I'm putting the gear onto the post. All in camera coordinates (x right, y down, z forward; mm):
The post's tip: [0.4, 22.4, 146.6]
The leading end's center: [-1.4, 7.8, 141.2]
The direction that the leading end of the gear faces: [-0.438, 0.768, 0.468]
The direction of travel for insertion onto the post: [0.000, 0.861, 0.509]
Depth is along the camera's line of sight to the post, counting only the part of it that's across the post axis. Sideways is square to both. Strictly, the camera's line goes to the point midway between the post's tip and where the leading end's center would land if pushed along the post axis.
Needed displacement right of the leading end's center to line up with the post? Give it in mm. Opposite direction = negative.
1.8

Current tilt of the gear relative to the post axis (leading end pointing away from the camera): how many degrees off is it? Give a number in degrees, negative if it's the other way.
1

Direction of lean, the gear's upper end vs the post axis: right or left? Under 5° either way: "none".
right

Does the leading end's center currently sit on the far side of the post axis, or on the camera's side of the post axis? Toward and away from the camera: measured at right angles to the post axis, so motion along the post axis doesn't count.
far side
